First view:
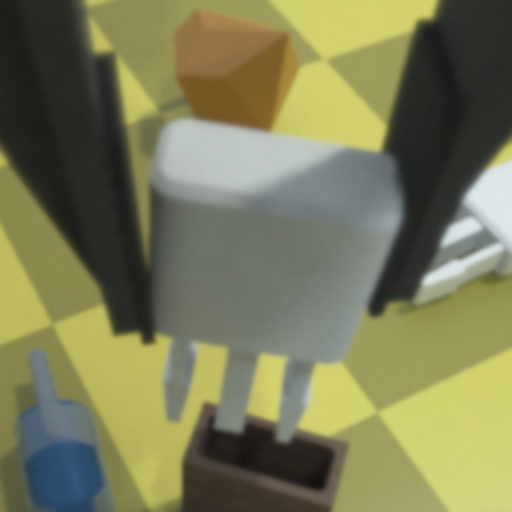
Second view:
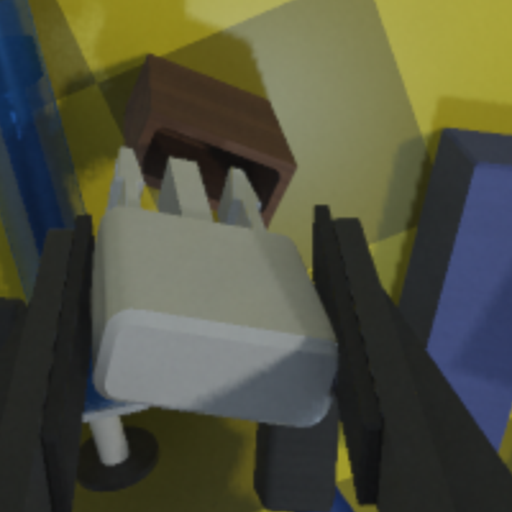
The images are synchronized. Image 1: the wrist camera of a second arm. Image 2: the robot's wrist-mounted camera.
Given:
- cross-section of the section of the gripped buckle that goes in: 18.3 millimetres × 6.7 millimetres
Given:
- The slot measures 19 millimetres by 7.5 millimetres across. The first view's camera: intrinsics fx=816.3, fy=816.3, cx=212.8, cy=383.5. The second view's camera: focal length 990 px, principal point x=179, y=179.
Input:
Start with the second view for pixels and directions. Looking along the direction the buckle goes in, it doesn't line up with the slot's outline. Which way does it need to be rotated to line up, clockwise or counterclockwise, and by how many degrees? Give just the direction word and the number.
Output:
clockwise 9

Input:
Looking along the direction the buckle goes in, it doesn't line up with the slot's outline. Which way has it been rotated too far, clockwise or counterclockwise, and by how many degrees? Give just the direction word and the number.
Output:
counterclockwise 9

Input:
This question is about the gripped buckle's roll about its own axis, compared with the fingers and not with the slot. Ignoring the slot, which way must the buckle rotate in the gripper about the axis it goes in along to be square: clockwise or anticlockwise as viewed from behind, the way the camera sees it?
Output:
anticlockwise

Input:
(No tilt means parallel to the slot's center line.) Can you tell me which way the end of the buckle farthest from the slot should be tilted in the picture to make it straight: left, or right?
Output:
Left

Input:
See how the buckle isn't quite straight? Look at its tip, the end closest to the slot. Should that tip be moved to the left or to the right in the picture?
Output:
Right

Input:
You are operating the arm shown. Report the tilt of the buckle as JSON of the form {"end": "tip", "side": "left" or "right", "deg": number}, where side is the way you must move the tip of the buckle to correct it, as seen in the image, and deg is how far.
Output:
{"end": "tip", "side": "right", "deg": 3}

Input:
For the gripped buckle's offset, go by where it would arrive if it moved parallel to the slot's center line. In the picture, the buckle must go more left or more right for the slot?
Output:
More right

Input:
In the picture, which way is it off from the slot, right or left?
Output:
left

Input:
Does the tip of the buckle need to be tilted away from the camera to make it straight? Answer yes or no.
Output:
yes

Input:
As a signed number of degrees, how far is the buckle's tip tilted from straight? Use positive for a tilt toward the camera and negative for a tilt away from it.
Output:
+2°

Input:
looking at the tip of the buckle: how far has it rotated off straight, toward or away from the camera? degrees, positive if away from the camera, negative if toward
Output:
-2°

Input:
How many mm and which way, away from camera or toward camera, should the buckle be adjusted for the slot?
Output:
2.9 mm away from the camera.

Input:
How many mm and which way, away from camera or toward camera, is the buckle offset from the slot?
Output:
2.9 mm toward the camera.
